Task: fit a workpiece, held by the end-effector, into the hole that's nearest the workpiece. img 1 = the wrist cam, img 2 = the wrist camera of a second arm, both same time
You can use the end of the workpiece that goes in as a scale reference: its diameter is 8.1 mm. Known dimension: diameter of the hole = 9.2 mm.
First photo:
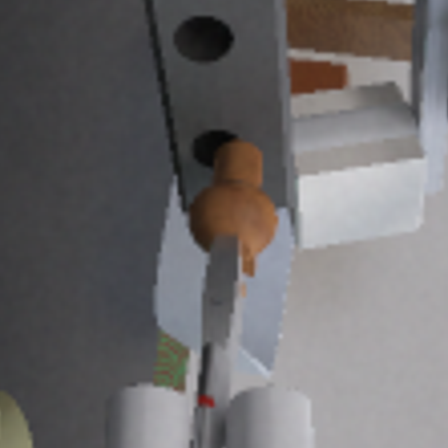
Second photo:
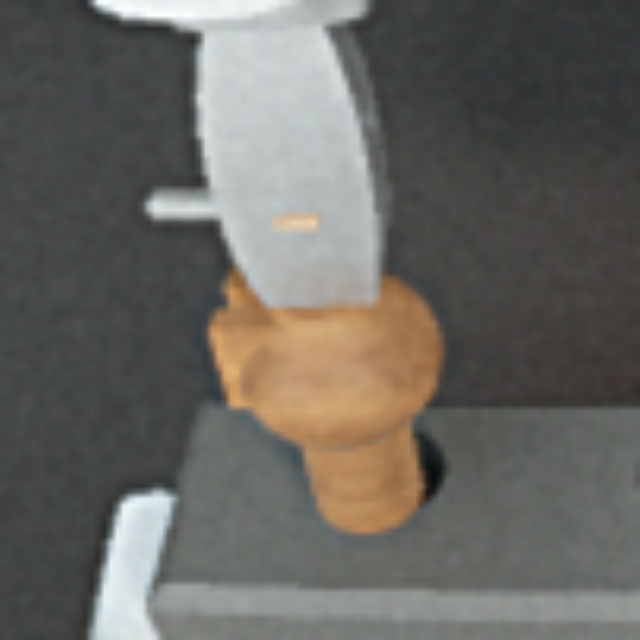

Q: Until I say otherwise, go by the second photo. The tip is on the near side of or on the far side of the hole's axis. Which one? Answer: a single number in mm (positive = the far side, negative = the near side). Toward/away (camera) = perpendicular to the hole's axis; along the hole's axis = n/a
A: -3.2

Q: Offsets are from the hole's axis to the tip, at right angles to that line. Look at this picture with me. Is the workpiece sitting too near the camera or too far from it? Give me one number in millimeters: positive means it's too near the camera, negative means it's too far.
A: +3.2 mm

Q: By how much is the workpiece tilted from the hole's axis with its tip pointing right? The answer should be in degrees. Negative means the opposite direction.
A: -1

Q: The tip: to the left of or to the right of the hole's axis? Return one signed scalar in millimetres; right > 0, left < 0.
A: -1.7

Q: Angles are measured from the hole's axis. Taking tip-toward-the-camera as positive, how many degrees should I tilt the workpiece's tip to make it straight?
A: -5 degrees

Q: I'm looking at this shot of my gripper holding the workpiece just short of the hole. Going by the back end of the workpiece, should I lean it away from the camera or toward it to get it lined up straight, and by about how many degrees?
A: Toward the camera, 5°
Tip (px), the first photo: (239, 156)
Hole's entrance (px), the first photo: (217, 149)
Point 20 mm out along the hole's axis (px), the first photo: (217, 241)
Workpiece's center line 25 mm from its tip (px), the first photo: (226, 277)
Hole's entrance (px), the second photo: (387, 471)
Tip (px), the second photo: (370, 496)
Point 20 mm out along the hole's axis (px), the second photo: (341, 284)
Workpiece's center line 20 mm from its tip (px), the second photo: (323, 287)
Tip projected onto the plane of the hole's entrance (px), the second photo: (373, 507)
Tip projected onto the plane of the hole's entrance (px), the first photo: (239, 150)
